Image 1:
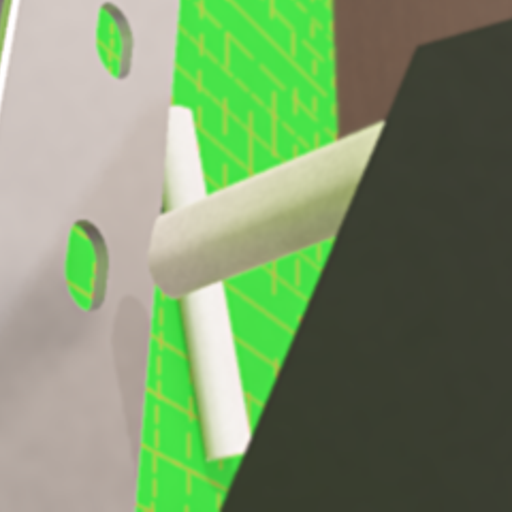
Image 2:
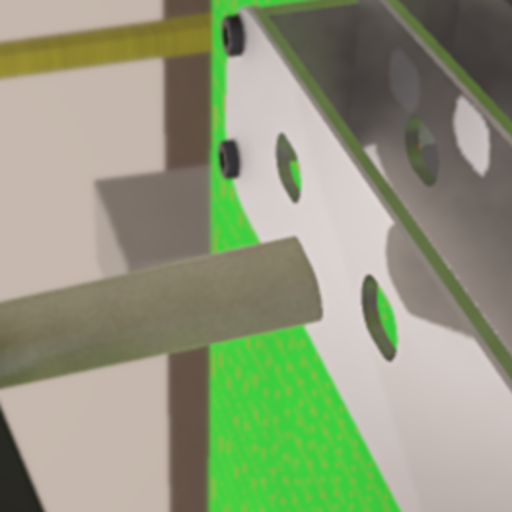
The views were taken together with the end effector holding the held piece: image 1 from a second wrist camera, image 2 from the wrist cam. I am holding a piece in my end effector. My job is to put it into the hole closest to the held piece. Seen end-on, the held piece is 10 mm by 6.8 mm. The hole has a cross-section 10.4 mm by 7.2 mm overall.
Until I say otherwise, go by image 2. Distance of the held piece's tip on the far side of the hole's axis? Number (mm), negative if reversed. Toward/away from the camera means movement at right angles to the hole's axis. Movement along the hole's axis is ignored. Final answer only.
-1.9
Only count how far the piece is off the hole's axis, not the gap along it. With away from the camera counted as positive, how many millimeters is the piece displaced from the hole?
-1.9 mm
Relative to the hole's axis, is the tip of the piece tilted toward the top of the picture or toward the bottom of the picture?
up
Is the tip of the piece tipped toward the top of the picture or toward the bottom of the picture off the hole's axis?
up
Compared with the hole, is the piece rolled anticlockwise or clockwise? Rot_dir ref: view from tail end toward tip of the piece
clockwise
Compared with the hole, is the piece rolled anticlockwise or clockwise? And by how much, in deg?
clockwise, 7.7 degrees
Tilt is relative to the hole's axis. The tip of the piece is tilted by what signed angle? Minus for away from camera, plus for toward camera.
+4.2°
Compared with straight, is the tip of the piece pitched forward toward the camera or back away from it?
The tip is pitched forward toward the camera.
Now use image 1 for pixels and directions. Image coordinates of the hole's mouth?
(87, 264)
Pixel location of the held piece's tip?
(171, 256)
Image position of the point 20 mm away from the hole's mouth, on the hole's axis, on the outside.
(249, 213)
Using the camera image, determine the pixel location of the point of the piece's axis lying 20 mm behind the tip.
(321, 194)
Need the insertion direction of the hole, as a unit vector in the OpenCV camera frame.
[-0.91, 0.31, 0.27]
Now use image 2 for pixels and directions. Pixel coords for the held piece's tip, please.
(306, 278)
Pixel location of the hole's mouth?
(378, 317)
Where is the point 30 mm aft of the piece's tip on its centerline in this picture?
(17, 341)
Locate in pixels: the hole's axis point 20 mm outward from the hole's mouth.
(182, 340)
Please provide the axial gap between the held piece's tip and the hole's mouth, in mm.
7.1 mm
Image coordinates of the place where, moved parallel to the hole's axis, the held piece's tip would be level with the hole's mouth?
(377, 269)
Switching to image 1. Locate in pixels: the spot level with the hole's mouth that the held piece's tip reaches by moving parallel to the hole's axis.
(116, 273)
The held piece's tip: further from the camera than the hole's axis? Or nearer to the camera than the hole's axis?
further
